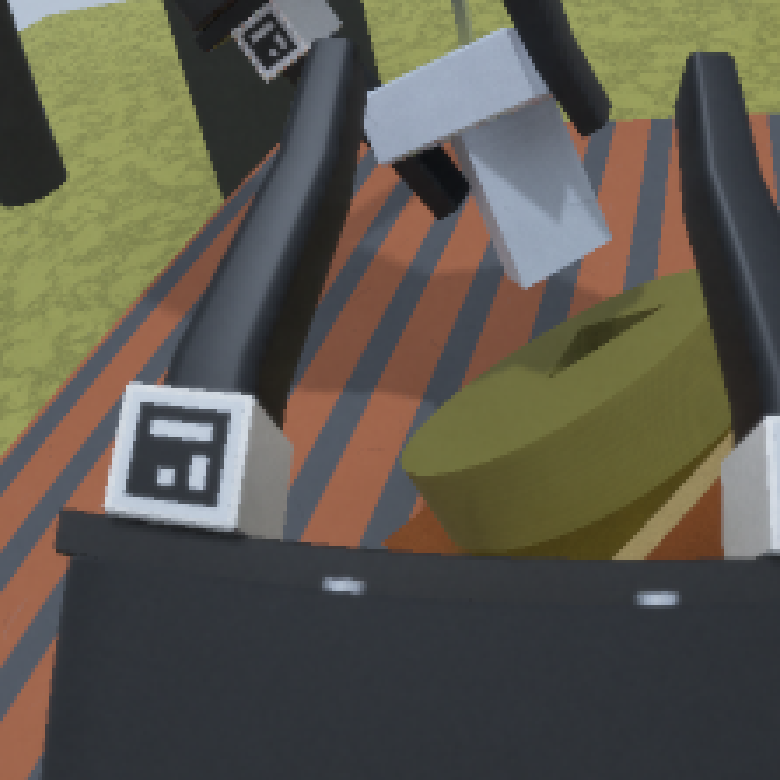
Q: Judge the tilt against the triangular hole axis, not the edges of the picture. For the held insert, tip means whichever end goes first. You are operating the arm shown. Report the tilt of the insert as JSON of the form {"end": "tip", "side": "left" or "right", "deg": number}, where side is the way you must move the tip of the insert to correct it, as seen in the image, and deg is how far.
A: {"end": "tip", "side": "right", "deg": 8}
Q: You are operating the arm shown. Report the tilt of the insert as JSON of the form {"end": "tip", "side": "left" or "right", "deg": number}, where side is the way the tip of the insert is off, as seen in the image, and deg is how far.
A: {"end": "tip", "side": "left", "deg": 8}
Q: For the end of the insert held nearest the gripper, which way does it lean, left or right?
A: right
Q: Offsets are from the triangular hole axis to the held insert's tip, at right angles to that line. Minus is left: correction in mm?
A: 1.7 mm
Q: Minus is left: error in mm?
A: -1.7 mm
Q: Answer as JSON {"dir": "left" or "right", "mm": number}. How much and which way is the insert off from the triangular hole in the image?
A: {"dir": "left", "mm": 1.7}
